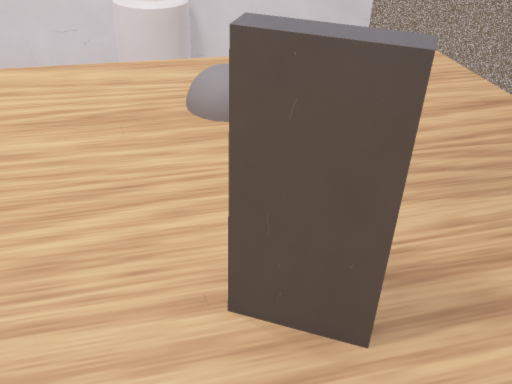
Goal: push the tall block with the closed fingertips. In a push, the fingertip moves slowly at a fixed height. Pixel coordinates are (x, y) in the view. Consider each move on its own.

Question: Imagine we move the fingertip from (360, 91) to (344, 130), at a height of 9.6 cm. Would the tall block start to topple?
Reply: Yes.

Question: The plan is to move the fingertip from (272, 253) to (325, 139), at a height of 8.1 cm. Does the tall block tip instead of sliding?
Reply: Yes.
